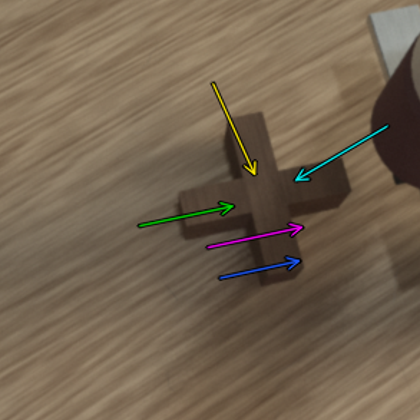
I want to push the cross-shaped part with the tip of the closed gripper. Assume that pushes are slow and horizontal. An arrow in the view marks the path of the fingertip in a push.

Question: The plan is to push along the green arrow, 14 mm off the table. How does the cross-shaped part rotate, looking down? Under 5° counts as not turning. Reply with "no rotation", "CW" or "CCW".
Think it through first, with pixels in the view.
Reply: The push goes from [139, 225] to [232, 206].
In the view, it goes mostly right.
The center of mass is at [261, 200].
The push's line passes through the center of mass.
Pushing right, through the center of mass, slides it with almost no turn.
Answer: no rotation
